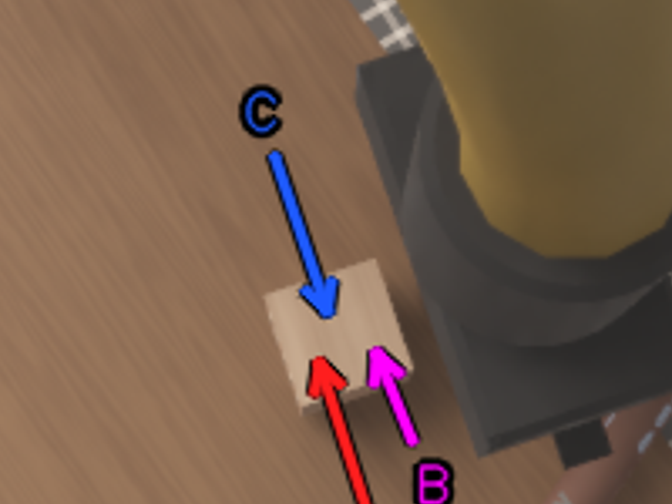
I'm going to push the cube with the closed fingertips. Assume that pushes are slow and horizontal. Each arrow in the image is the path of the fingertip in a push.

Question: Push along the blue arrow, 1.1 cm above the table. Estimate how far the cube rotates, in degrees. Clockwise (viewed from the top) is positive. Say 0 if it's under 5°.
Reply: 0

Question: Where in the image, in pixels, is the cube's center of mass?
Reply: (337, 339)

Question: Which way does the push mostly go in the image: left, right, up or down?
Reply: down

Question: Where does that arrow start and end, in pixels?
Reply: From (274, 156) to (327, 311)
